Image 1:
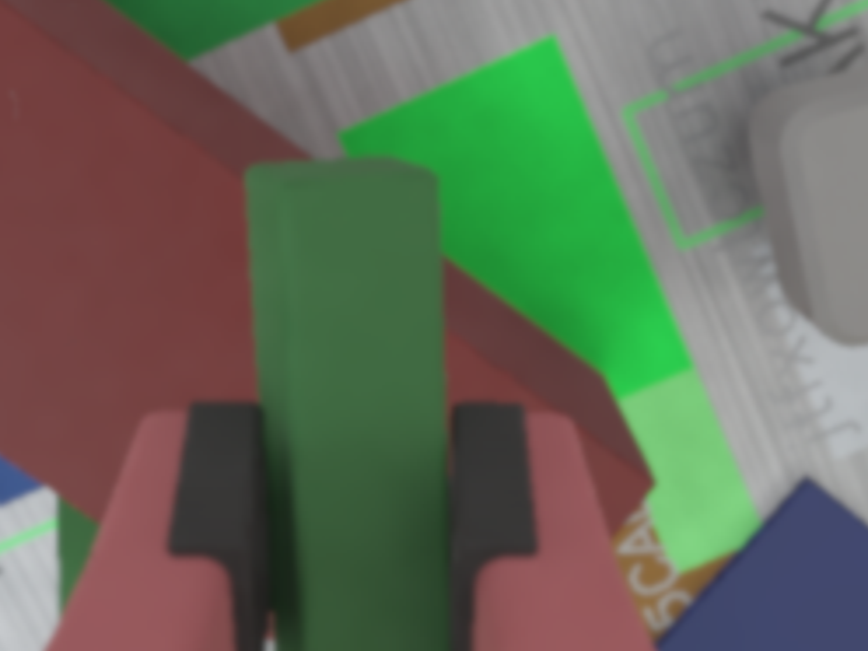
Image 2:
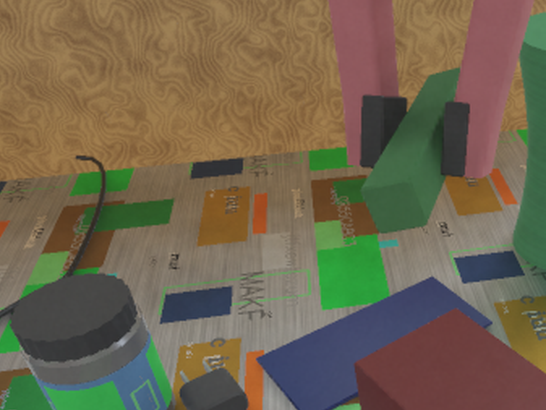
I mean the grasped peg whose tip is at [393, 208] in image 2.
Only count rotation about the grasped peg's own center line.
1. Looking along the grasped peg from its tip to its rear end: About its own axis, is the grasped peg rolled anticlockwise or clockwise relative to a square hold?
anticlockwise

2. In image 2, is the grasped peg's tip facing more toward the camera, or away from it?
toward
